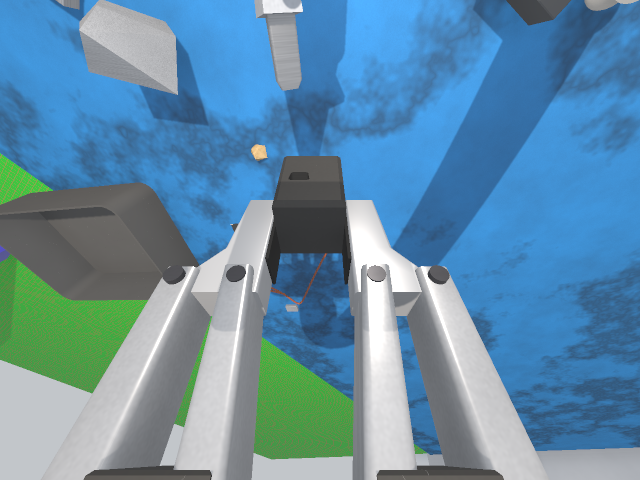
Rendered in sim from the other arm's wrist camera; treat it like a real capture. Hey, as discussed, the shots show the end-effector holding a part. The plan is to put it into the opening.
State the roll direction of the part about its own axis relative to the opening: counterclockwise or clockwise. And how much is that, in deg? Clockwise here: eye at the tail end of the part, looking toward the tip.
Counterclockwise, 24°

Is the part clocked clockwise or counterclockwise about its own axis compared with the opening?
Counterclockwise
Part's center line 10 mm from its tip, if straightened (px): [284, 37]

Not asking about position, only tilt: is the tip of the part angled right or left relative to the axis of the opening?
Right

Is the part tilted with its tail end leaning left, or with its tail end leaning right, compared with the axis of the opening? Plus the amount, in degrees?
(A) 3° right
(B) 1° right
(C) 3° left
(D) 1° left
C

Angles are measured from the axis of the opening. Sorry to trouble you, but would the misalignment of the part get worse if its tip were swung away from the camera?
No

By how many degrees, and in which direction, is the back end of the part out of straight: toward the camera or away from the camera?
6°, away from the camera

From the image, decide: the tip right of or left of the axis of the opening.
Left

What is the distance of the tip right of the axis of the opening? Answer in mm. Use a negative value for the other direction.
-0.7

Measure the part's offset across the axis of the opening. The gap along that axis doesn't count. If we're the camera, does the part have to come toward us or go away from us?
toward us
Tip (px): [289, 88]
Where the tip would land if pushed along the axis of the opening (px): [296, 173]
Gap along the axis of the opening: 24.5 mm
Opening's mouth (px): [299, 175]
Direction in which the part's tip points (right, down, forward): [0.07, 0.77, 0.64]
